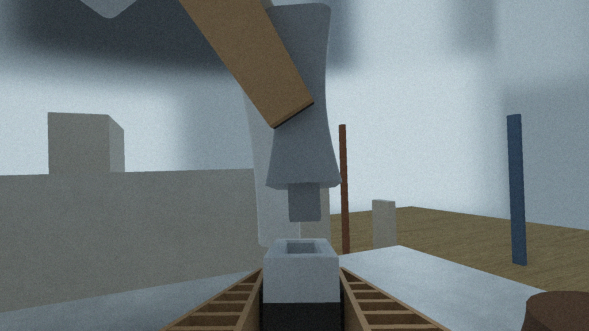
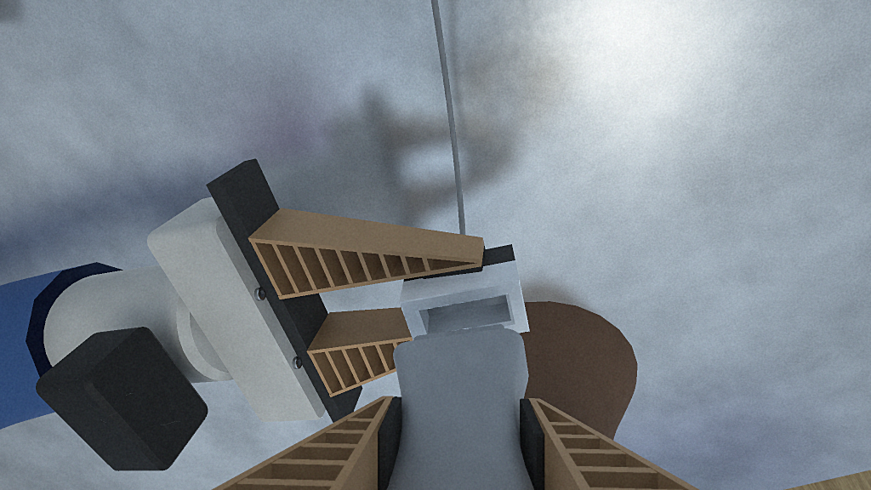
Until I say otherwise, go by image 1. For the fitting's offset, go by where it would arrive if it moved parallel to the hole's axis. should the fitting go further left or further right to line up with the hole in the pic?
further left
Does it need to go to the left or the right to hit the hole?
left
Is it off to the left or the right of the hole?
right
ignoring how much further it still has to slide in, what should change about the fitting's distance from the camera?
make it farther
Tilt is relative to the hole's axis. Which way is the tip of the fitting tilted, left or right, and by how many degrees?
Right, 2 degrees
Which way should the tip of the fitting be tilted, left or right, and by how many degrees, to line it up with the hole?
Left, 2 degrees
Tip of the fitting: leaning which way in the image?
Right
